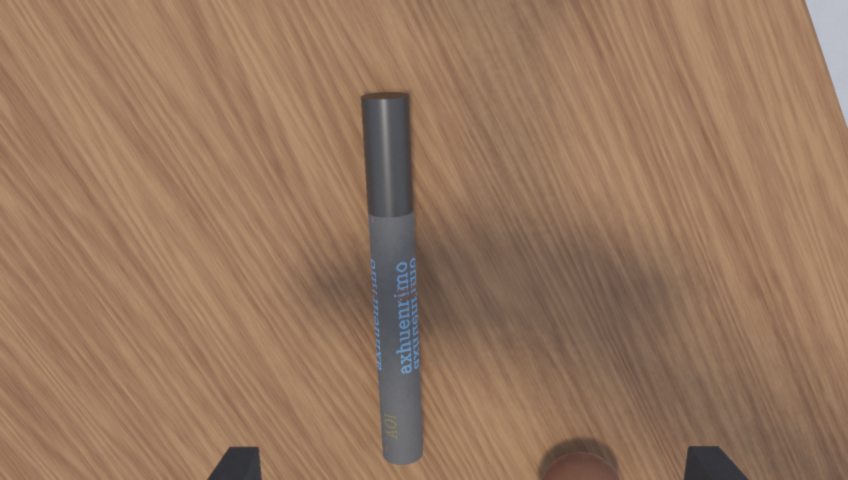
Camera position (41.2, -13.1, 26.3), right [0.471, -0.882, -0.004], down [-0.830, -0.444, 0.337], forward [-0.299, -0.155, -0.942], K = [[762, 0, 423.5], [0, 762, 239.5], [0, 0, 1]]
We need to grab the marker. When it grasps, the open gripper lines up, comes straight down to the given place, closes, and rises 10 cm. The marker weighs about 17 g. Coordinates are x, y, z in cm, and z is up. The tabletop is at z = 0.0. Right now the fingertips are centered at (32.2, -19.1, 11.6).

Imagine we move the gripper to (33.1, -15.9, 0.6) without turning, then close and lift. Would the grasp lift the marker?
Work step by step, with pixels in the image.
Open fingertips: (251, 222) and (525, 221)
Their height above the table: 0.6 cm
Way in: clear.
The fingers overlap it by 1.0 cm from their tips.
Width at the pads: 1.5 cm
Once gripped, the pads press on it head-on.
Weight: about 17 g
Center of mass: (394, 288), 2.7 cm horizontally from the middle of where it's gripped
The pads can hold that.
Answer: Yes.

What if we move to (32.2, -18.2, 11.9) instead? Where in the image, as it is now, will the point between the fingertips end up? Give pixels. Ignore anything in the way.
(439, 460)

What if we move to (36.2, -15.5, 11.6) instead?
(416, 256)

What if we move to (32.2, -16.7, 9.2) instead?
(386, 372)

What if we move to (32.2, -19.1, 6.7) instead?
(463, 362)

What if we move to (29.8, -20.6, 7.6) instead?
(468, 464)

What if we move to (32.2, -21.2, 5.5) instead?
(522, 373)
